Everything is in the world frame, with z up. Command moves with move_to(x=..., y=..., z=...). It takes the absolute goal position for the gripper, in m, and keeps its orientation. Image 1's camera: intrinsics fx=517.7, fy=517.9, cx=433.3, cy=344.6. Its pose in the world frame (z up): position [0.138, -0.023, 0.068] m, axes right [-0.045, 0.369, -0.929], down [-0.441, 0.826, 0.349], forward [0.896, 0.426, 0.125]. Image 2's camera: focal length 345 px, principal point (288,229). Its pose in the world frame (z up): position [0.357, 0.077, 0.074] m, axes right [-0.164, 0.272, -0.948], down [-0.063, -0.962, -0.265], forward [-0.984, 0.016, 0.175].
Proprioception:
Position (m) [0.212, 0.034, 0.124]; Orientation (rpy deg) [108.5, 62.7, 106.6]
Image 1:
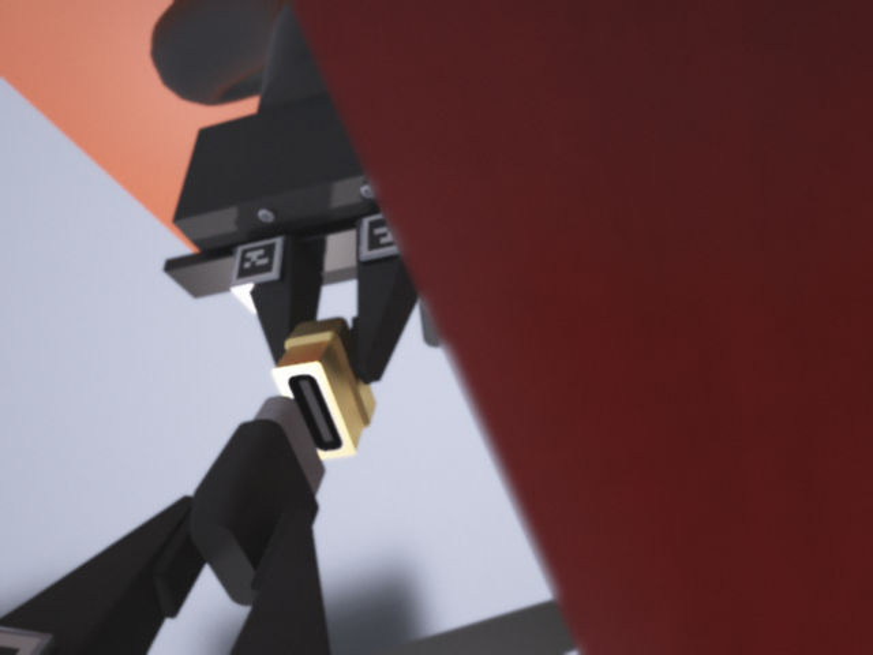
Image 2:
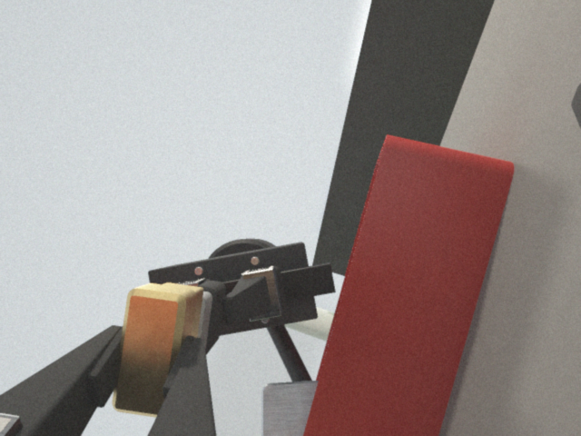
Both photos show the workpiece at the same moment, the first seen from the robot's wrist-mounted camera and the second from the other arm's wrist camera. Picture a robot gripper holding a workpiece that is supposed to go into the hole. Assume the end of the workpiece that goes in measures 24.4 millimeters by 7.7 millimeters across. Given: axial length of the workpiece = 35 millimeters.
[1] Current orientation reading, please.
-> [108.5, 62.7, 106.6]

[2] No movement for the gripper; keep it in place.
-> move_to(x=0.212, y=0.034, z=0.124)
